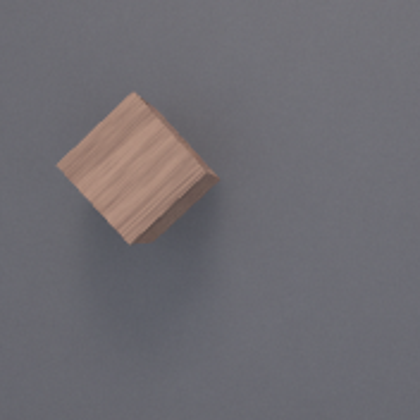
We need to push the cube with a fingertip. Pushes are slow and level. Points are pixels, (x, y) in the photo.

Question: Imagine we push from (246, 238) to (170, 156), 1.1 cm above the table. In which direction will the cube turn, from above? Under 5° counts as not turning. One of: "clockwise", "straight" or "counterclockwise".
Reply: counterclockwise
